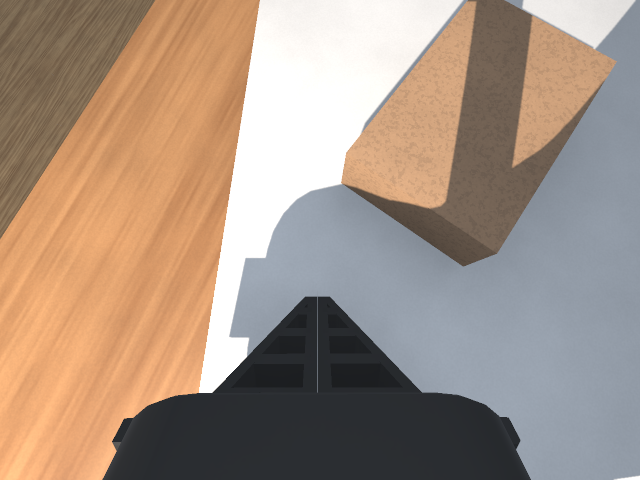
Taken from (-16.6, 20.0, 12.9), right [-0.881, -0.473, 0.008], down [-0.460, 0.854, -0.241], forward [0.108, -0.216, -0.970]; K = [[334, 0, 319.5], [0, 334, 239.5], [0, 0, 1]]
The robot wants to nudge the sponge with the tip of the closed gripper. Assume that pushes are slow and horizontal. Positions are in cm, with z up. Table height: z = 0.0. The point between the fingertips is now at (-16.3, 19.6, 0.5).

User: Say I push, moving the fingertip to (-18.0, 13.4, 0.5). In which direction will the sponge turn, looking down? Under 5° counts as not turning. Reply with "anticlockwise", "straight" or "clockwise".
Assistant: straight
